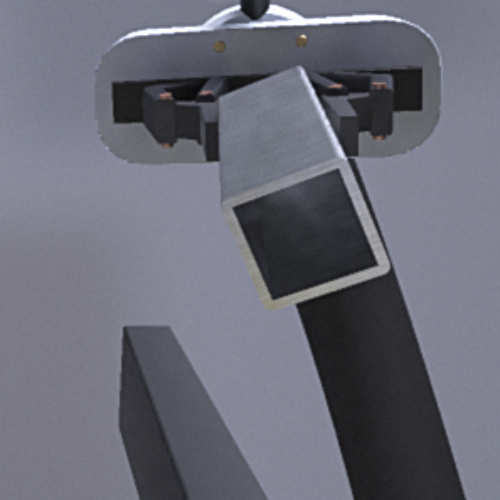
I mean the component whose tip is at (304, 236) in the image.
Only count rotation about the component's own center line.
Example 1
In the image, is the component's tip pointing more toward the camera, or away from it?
Toward

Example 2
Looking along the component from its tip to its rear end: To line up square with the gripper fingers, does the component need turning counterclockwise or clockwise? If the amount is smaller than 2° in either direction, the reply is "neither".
Clockwise

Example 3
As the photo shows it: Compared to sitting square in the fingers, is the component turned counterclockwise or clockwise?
Counterclockwise
